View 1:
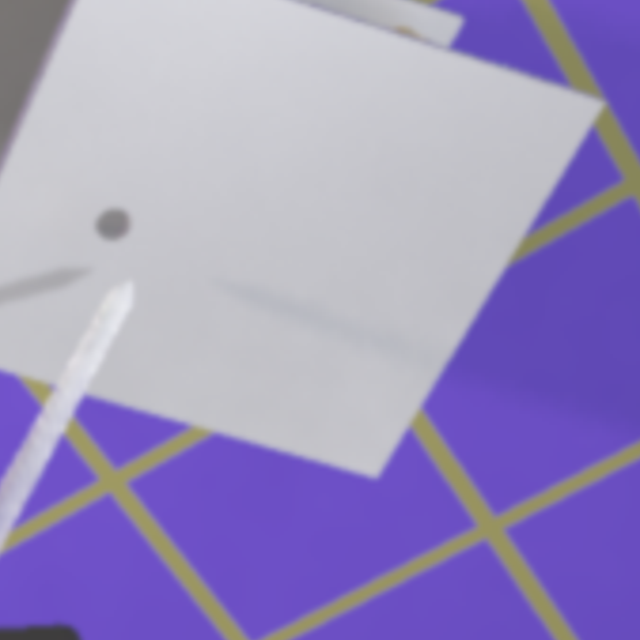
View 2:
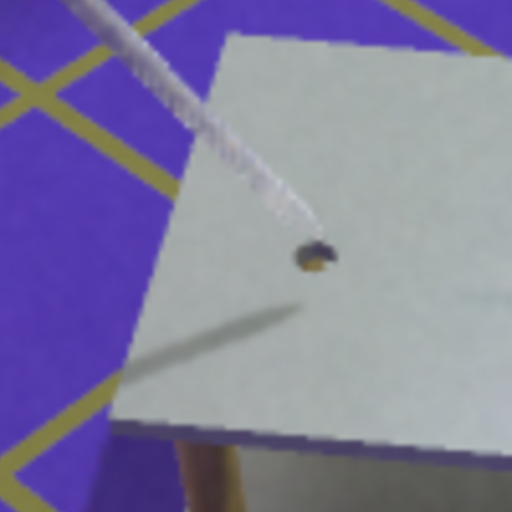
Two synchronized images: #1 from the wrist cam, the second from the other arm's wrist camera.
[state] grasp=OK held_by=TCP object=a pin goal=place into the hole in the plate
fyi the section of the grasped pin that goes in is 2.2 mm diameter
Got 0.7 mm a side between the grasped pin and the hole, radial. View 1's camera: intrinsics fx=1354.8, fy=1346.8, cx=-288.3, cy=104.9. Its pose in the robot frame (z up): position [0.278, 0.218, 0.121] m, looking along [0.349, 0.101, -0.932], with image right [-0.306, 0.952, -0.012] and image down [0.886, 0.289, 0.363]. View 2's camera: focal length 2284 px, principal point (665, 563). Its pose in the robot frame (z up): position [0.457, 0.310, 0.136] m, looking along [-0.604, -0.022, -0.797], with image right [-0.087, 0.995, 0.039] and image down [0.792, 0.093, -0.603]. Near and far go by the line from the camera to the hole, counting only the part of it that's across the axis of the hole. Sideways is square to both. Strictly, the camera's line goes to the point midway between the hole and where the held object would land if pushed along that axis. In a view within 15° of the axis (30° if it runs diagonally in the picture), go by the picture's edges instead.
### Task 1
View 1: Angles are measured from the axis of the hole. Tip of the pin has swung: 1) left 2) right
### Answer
2
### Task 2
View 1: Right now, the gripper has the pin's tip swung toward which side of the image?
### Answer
Right
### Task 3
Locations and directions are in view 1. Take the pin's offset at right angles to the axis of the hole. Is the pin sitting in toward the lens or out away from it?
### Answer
out
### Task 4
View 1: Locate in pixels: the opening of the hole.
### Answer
(113, 224)
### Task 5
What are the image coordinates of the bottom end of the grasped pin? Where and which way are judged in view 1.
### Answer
(129, 281)
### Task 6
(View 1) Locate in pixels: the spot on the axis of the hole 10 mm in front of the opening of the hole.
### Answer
(141, 271)
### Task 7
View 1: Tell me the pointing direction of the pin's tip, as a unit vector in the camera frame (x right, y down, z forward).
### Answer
[0.49, -0.34, 0.80]
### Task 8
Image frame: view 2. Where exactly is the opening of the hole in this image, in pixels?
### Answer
(315, 257)
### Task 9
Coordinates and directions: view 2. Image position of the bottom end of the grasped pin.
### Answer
(323, 241)
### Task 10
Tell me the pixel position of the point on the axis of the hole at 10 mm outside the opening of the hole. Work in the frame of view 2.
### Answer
(305, 168)
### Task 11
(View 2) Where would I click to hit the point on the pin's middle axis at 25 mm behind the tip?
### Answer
(134, 52)
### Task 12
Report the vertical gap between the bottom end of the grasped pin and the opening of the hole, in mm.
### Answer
5.2 mm
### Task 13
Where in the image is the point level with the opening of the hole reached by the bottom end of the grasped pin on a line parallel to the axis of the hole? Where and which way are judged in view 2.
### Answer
(328, 286)
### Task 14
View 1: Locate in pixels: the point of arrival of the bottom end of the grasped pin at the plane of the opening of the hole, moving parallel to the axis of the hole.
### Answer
(115, 256)
